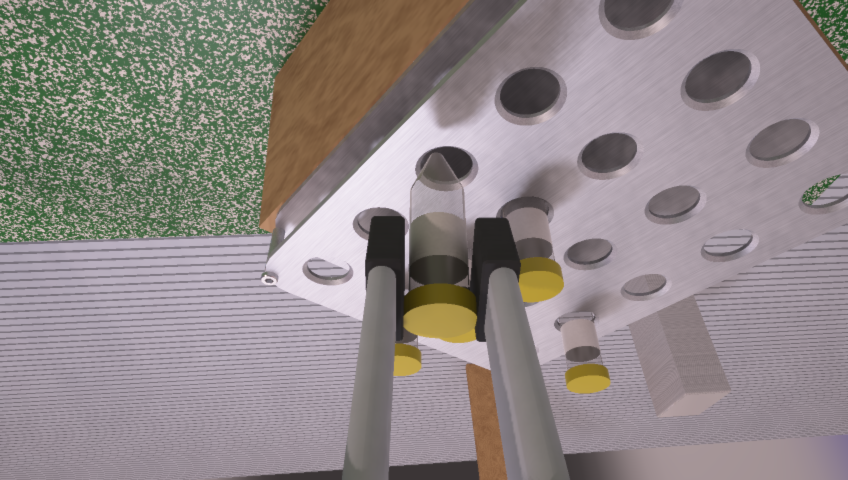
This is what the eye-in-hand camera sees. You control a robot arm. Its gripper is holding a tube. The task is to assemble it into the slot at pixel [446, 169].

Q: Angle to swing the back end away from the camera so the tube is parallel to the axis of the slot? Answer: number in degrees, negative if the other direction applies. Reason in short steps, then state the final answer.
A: Tip at (436, 157)
50 mm back along its center line: (439, 316)
If it were straight, that would be at (439, 310)
The difference has a component of 6.6 px farther from the camera
At about 2.28 px/mm, that's 6.6 / 2.28 = 2.9 mm
Its back end leans asin(2.9 / 50) = 3° that way, so its tip points closer to the camera
Answer: -3
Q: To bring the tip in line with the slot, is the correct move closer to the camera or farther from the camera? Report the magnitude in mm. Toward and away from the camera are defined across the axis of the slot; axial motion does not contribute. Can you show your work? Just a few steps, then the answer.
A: Tip at (436, 157), slot at (446, 169)
Gap along the axis ≈ 8.3 mm
Pushed straight in, it lands at (435, 137)
Its miss has a component of 32.6 px closer to the camera
Scale that way ≈ 2.47 px/mm
Offset = 32.6 / 2.47 = 13.2 mm
Answer: farther, 13.2 mm
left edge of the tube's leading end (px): (429, 157)
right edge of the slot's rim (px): (473, 168)
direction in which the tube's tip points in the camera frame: [0.00, -0.82, 0.58]
